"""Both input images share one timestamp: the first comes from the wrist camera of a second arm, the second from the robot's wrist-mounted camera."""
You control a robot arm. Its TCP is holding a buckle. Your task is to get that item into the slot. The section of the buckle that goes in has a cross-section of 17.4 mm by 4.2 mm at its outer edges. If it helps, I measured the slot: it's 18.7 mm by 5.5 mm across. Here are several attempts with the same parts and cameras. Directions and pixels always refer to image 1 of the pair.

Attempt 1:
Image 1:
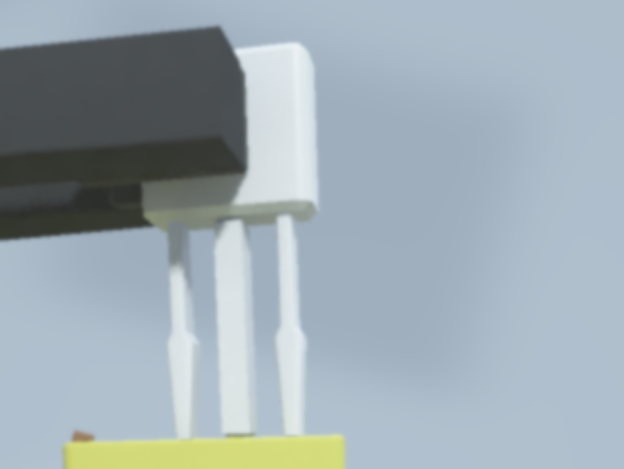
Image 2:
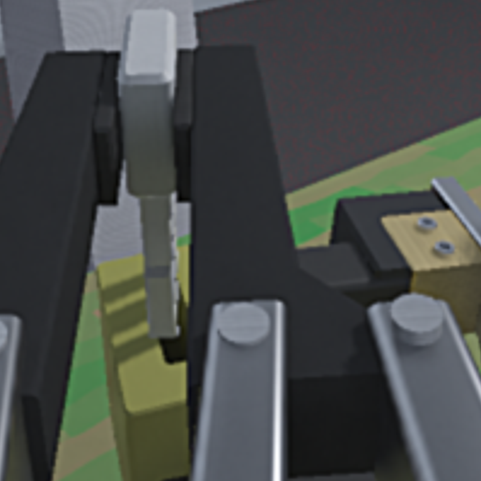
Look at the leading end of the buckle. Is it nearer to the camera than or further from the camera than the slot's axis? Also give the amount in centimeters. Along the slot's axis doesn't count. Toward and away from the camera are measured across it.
Further, 0.02 cm

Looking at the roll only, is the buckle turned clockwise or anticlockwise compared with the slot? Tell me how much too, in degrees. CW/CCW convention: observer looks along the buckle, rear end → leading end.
Clockwise, 12°

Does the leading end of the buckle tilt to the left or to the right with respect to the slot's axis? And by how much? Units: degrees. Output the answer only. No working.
0°

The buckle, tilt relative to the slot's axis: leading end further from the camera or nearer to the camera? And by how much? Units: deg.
0°

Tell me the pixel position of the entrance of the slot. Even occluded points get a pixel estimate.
[210, 439]

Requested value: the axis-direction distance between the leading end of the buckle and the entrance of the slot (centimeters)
0.02 cm

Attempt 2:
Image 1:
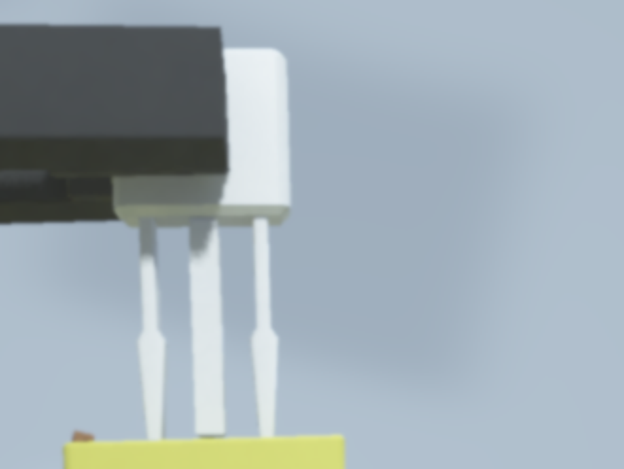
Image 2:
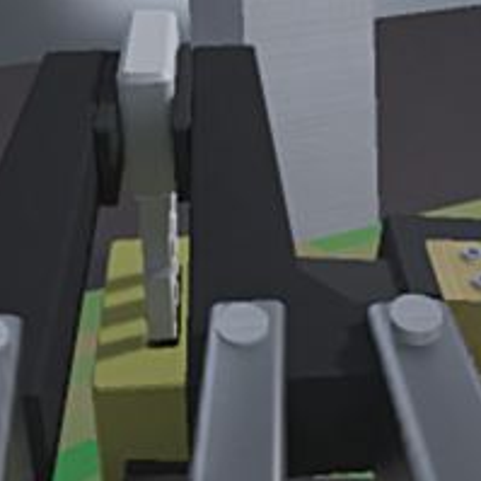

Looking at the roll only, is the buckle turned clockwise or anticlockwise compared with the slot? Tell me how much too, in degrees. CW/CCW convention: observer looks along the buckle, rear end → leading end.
0°

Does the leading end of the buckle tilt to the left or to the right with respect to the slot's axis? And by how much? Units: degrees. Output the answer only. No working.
0°

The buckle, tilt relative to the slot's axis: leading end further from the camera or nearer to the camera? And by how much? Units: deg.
0°

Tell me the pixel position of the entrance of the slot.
[210, 439]

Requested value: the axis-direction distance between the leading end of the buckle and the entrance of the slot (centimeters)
0.02 cm

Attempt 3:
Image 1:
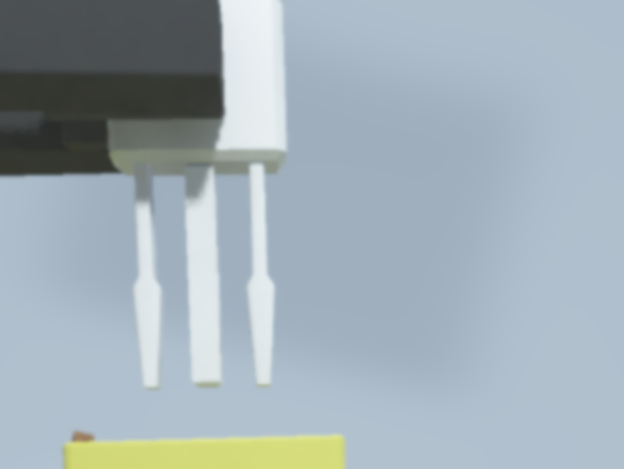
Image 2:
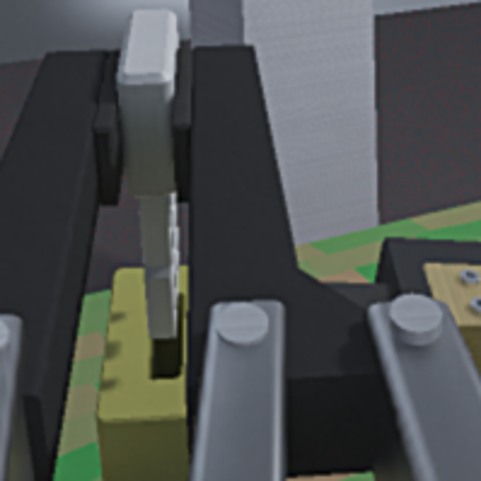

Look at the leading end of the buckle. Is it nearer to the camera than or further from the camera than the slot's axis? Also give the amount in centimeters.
0.00 cm

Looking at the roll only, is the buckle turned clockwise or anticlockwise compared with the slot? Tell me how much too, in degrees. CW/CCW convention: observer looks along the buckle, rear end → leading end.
0°

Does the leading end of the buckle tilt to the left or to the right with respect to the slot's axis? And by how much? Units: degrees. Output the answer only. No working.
0°

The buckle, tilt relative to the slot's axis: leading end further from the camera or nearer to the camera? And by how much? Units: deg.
0°

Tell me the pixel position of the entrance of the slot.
[210, 439]

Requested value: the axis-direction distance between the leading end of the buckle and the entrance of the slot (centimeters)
0.66 cm

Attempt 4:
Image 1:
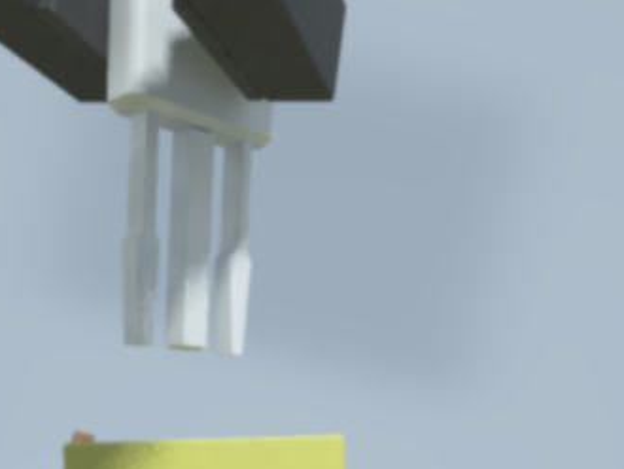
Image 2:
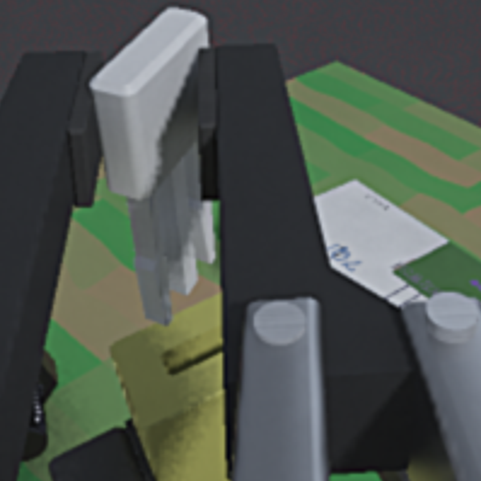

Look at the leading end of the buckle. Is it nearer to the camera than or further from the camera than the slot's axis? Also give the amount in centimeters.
Further, 0.29 cm

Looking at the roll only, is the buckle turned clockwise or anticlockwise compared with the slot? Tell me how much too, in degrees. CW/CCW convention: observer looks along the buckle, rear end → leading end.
Anticlockwise, 40°

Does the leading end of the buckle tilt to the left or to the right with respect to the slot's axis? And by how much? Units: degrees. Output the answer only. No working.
Left, 5°

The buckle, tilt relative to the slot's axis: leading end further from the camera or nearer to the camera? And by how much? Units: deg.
Further, 4°

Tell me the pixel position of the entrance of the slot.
[210, 439]

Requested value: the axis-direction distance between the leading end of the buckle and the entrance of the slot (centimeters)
1.16 cm
